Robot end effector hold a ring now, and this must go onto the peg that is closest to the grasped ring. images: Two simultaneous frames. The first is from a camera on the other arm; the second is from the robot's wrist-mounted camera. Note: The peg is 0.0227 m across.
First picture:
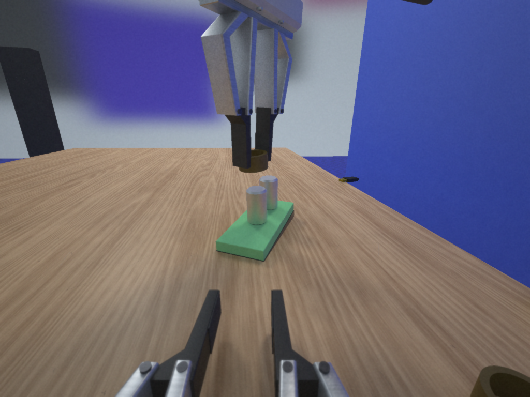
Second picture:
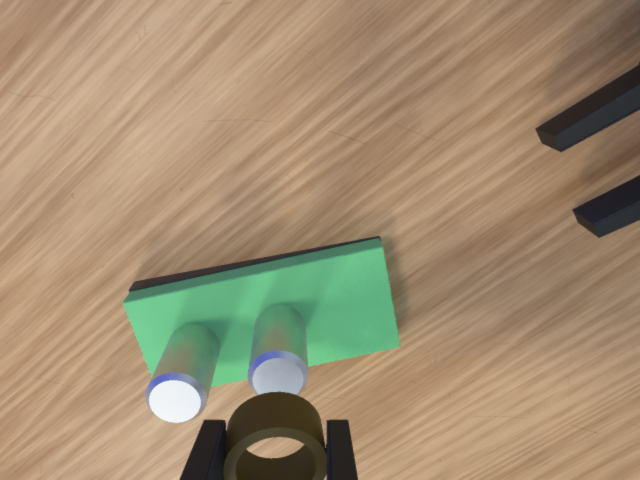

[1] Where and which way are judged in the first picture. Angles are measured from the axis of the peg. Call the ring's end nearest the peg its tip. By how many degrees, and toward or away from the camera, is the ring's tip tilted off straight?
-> 2 degrees, away from the camera.
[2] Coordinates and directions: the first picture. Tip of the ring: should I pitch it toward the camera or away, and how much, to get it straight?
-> Toward, 2°
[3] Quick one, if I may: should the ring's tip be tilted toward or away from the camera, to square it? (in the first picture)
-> Toward
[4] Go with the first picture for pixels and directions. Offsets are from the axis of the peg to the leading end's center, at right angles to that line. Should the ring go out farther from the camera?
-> No
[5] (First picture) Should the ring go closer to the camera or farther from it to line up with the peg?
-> Closer
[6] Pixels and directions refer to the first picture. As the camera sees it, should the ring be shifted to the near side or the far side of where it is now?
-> the near side
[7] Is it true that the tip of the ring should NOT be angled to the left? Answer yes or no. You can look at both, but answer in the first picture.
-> no
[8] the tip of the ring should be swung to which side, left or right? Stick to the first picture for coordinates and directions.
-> left
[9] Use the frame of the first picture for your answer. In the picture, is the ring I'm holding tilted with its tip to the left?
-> No
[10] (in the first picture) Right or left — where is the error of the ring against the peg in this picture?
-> Left
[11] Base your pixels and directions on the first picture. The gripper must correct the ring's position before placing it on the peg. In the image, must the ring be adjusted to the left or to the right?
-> To the right
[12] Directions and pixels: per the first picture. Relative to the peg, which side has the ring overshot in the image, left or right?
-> Left
